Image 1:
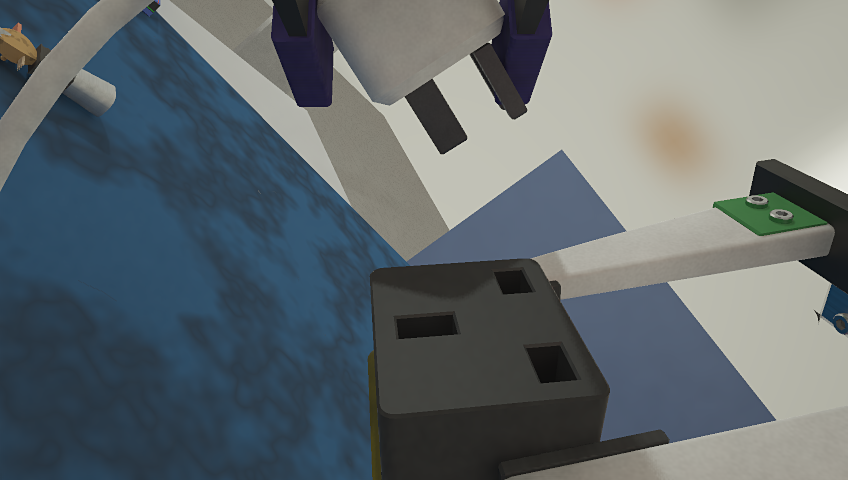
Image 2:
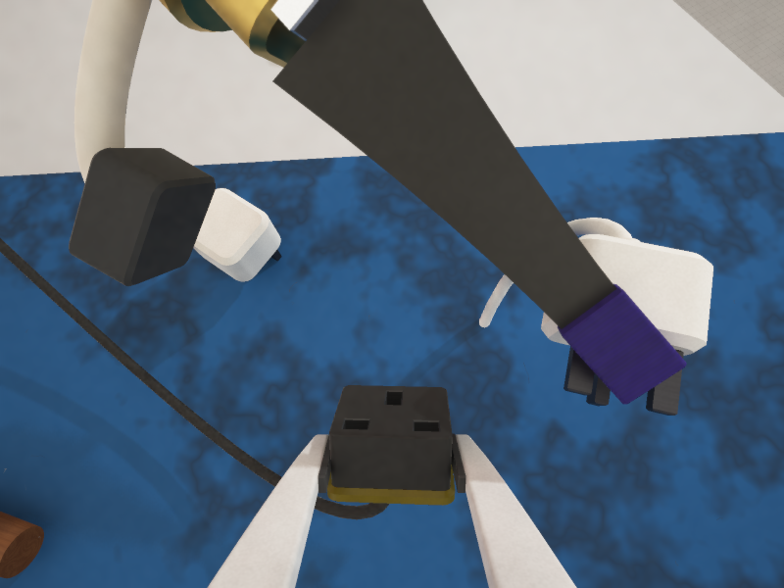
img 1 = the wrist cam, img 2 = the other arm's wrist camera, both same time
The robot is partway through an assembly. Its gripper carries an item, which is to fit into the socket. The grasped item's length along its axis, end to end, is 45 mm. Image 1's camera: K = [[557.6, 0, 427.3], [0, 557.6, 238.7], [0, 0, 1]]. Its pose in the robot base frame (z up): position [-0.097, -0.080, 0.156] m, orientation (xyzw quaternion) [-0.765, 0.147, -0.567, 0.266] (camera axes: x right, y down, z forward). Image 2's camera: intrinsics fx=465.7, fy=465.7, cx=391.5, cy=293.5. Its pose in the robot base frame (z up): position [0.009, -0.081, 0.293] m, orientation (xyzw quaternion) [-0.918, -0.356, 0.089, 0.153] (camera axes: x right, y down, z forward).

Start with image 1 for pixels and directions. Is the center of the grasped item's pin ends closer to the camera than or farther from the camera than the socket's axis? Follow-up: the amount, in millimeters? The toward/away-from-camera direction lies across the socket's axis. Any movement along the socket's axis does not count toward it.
64 mm farther
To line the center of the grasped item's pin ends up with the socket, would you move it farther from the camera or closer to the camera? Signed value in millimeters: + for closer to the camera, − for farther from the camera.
64
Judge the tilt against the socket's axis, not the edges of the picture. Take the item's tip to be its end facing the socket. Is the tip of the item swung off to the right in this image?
Yes.
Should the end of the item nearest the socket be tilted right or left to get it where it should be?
left
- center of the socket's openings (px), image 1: (472, 321)
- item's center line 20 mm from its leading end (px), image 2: (614, 337)
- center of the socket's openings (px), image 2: (392, 408)
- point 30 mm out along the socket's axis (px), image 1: (479, 142)
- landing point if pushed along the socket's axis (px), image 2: (600, 438)
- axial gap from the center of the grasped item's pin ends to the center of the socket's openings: 11 mm
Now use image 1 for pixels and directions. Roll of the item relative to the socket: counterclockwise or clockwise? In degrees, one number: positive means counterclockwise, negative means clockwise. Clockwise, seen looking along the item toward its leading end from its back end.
-5.3
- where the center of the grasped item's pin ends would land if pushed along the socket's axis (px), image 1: (478, 173)
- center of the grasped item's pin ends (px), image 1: (480, 130)
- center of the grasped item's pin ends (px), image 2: (605, 403)
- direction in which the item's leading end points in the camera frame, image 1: [0.53, 0.81, 0.26]
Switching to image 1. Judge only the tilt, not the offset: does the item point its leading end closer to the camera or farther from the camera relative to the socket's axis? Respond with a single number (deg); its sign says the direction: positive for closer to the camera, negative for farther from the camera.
7.3
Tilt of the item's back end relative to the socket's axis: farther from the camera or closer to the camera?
farther
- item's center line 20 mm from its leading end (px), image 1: (438, 60)
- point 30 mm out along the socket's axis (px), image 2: (392, 323)
